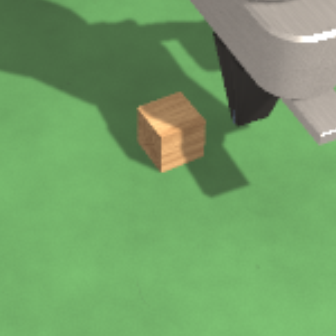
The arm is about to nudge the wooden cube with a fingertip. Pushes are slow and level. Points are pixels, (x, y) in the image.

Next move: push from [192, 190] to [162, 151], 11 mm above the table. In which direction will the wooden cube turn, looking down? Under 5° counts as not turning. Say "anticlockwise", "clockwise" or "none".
clockwise

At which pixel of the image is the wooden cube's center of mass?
[170, 131]
